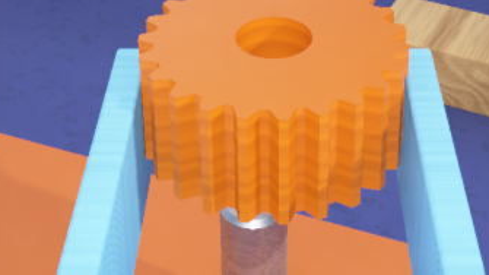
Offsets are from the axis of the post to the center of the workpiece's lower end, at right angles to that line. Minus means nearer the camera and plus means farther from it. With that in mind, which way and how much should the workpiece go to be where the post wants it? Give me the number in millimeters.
+2.6 mm

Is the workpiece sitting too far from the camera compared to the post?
No

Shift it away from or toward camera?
Away

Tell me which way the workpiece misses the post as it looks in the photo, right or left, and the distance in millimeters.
Right, 3.2 millimeters

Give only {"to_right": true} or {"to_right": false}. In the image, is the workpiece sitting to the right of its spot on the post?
{"to_right": true}

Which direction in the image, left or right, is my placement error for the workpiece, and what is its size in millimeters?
Right, 3.2 mm
